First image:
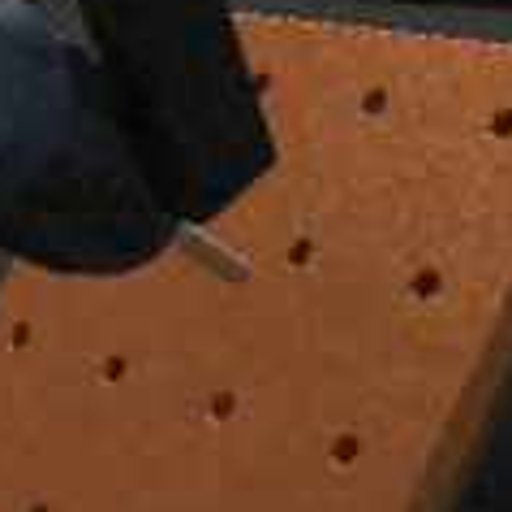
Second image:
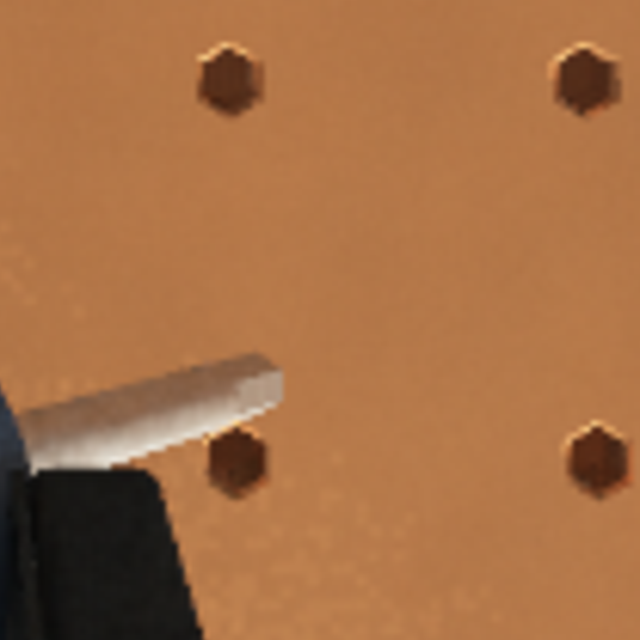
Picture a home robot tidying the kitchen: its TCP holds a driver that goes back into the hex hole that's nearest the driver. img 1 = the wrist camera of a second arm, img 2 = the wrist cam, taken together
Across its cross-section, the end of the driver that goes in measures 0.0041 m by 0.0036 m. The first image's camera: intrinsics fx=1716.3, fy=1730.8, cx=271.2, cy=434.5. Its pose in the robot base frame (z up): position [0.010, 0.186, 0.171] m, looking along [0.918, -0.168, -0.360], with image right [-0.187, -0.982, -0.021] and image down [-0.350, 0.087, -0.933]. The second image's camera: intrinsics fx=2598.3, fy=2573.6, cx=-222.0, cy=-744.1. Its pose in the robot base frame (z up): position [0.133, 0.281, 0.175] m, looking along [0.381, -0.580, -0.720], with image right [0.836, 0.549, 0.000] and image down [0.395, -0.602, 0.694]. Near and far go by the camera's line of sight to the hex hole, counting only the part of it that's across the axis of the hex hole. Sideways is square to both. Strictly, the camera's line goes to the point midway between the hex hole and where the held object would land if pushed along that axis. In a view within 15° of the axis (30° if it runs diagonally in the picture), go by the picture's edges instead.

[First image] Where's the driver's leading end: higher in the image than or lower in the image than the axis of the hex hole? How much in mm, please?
Lower, 8.2 mm
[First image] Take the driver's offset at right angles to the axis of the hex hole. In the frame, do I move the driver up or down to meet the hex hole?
up
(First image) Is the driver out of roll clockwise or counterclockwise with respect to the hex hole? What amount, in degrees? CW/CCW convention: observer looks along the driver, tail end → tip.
0.0°
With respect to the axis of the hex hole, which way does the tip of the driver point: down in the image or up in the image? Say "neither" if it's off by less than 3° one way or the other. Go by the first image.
neither
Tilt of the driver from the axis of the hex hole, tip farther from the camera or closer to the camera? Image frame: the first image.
Farther
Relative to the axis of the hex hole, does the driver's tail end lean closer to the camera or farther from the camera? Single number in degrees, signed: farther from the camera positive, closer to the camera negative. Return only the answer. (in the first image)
-30.6
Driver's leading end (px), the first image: [239, 272]
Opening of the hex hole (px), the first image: [298, 252]
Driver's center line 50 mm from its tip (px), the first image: [141, 210]
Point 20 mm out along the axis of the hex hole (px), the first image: [224, 190]
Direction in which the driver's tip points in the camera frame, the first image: [0.23, 0.07, 0.97]
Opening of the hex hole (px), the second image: [236, 461]
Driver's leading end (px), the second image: [258, 382]
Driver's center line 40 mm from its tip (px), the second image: [33, 448]
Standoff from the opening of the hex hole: 9.5 mm
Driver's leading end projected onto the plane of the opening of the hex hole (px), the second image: [235, 341]
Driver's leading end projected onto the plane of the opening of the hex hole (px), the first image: [273, 300]
